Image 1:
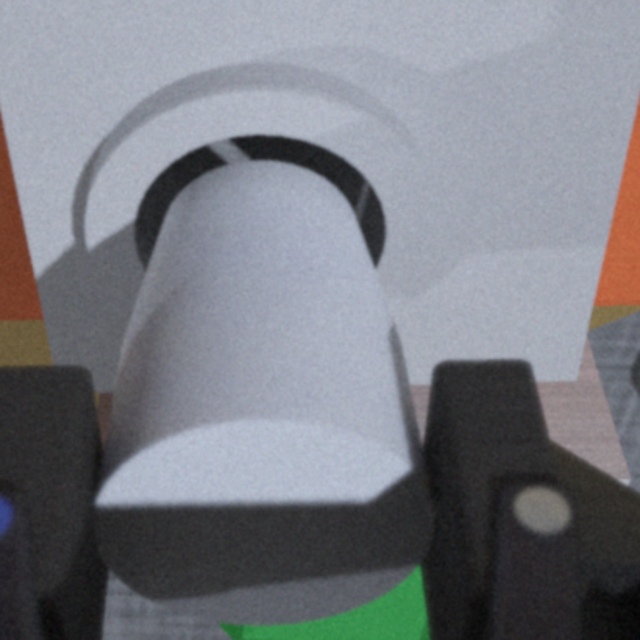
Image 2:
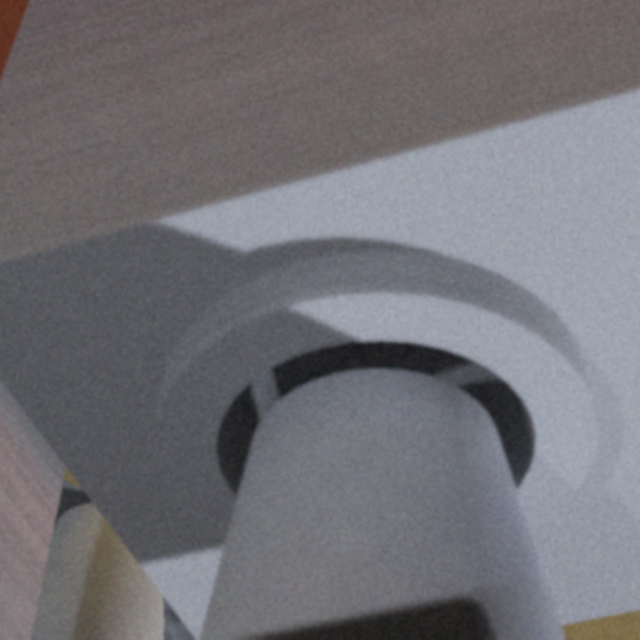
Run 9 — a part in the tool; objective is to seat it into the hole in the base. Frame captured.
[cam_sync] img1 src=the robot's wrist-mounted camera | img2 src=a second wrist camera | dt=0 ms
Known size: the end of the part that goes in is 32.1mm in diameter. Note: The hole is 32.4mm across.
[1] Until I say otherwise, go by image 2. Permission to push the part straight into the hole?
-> Yes. It's lined up and straight, so push it straight in.
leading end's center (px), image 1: (260, 239)
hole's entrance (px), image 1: (260, 238)
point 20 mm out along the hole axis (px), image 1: (261, 349)
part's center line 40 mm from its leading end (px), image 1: (263, 491)
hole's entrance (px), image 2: (376, 451)
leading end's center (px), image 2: (375, 453)
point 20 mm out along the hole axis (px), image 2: (381, 631)
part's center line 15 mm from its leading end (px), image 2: (379, 583)
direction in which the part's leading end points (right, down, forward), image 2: [-0.02, -0.62, 0.79]
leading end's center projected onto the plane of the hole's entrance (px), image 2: (375, 451)
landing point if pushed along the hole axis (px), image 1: (260, 238)
